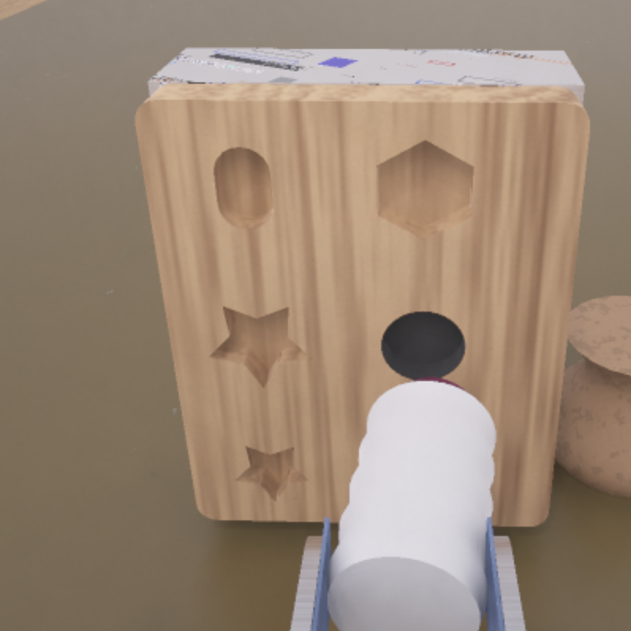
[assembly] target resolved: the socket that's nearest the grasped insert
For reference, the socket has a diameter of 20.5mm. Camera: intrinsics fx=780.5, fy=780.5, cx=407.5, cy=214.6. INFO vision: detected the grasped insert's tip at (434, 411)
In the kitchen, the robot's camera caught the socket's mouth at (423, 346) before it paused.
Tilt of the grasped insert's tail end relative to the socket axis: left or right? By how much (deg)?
6° left
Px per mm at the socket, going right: 4.1
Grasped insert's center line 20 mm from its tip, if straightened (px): (434, 480)
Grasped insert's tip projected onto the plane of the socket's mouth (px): (434, 350)

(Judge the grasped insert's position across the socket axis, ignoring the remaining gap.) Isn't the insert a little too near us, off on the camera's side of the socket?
No
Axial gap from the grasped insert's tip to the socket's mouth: 22.2 mm
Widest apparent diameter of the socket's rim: 84 px
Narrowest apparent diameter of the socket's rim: 69 px
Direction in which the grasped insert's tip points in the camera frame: [0.13, -0.44, 0.89]
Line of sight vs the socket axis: 36°
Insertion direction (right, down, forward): [0.03, -0.44, 0.90]
